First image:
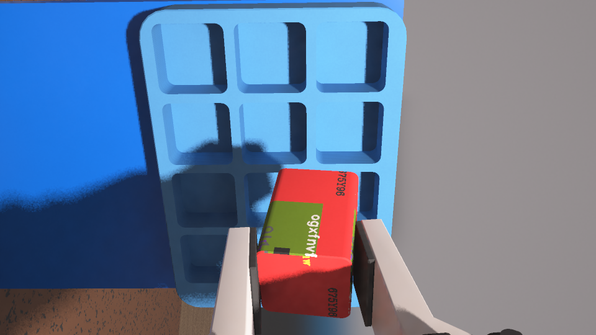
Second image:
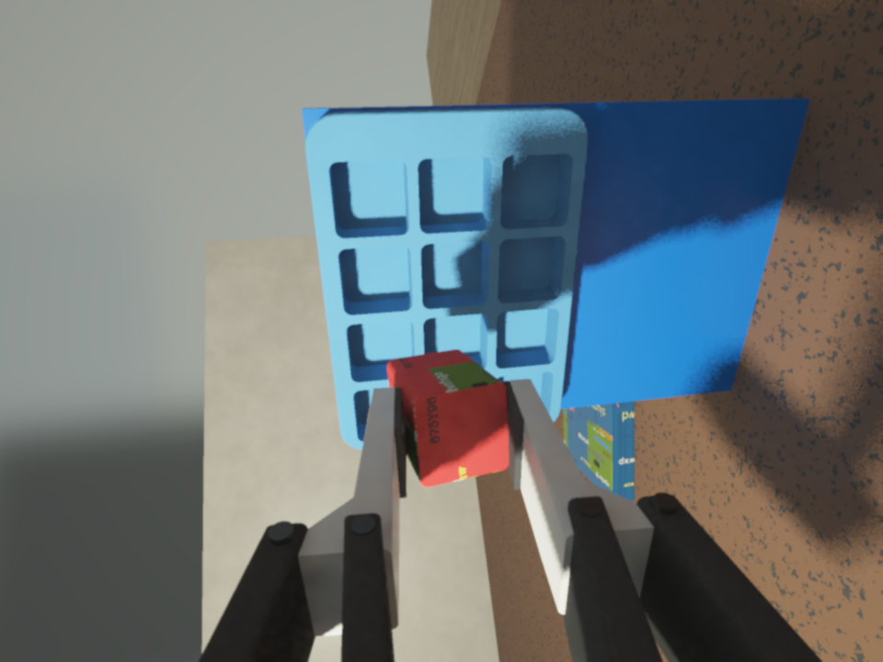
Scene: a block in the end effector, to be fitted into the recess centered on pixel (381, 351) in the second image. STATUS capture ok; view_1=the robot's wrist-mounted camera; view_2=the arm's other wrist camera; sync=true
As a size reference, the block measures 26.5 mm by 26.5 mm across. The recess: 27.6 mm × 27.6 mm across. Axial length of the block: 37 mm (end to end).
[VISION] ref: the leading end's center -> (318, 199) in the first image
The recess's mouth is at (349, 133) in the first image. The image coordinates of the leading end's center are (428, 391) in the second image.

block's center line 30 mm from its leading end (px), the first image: (307, 267)
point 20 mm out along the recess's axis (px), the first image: (353, 152)
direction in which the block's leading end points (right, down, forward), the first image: [0.14, -0.61, 0.78]
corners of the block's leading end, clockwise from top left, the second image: (385, 359), (462, 347), (467, 420), (393, 434)
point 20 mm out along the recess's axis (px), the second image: (384, 376)
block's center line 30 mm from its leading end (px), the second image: (455, 424)
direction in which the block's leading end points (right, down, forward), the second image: [-0.29, -0.20, 0.94]
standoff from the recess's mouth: 44.2 mm
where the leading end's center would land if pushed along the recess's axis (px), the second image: (414, 334)
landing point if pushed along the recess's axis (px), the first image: (315, 149)
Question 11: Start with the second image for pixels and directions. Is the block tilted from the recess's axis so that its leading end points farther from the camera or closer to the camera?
farther
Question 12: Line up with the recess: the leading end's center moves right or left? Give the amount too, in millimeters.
left, 14.5 mm
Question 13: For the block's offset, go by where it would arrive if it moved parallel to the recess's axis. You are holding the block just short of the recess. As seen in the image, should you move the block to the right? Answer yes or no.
No
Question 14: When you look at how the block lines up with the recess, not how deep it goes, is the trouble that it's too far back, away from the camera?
No
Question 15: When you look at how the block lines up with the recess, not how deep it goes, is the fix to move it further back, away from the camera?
Yes
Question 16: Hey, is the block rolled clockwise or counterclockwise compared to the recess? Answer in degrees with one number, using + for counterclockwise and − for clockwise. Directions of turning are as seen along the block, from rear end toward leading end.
+1
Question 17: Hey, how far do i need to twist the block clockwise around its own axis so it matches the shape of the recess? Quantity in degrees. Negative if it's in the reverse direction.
+1
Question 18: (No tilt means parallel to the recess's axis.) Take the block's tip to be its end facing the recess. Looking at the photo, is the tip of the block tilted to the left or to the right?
To the left.
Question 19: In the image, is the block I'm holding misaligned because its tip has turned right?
No
